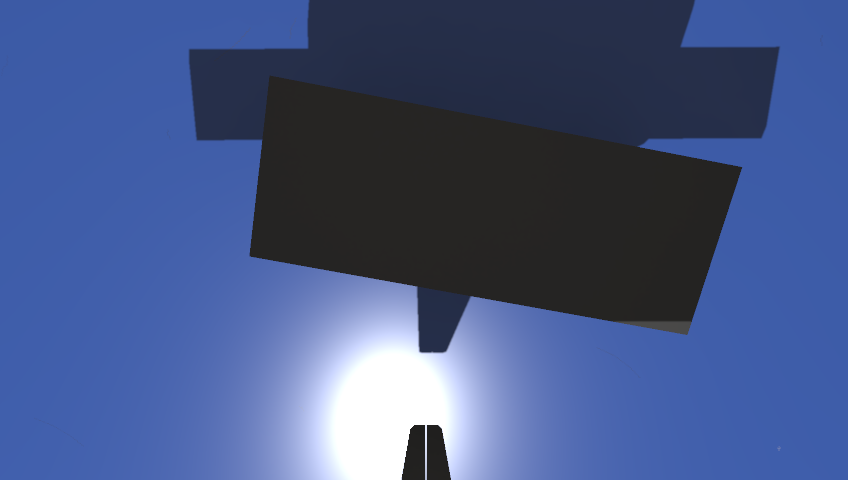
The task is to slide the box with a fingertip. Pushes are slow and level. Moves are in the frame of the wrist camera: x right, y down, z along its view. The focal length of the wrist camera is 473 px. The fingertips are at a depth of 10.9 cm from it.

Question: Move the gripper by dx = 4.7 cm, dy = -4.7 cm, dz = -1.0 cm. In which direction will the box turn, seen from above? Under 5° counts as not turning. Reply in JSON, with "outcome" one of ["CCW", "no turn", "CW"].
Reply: {"outcome": "CCW"}
